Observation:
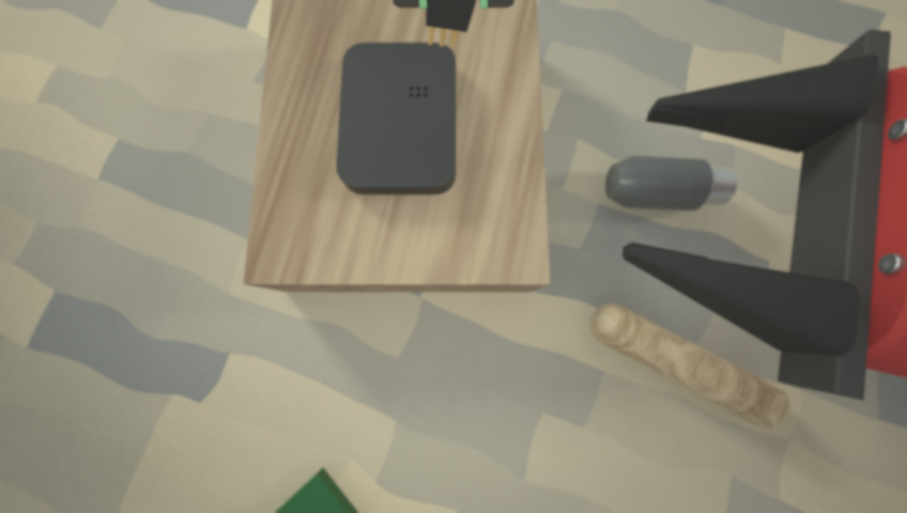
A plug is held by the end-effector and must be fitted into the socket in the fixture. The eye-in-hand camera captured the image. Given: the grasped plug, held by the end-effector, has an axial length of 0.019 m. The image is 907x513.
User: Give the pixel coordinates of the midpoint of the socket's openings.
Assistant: (418,91)
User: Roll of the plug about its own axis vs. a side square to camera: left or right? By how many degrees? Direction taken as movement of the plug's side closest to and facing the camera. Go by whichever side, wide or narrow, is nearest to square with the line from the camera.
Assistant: Right, 11°
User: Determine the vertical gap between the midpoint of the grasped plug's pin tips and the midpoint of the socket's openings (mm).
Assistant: 45 mm
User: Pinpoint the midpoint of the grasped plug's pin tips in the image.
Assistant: (441,39)
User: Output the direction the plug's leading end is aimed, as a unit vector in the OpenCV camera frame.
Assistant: [-0.20, 0.17, 0.97]
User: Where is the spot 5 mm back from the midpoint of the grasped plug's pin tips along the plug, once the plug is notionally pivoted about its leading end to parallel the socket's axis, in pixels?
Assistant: (440,21)
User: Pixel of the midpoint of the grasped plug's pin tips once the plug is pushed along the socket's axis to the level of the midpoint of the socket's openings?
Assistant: (445,138)
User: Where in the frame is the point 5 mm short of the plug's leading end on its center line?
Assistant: (445,21)
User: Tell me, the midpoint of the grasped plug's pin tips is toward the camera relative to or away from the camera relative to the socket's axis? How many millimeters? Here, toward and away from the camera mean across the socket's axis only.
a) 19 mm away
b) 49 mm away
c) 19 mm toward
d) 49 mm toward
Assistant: c
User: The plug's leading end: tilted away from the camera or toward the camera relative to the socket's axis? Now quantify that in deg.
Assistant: Away, 1°
